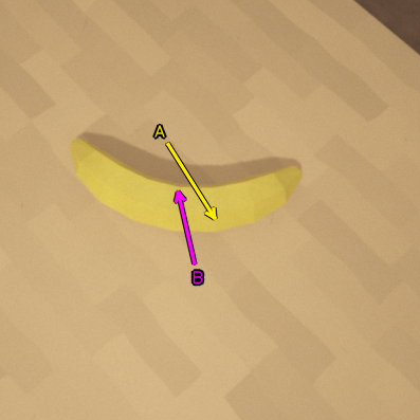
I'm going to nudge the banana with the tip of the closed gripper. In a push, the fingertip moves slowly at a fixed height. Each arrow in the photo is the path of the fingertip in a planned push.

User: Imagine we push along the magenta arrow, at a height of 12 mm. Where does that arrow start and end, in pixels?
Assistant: From (194, 263) to (178, 192)

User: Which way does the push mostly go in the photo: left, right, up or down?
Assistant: up

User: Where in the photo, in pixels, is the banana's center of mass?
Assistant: (179, 194)

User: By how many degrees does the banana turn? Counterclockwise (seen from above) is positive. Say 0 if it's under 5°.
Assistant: 0
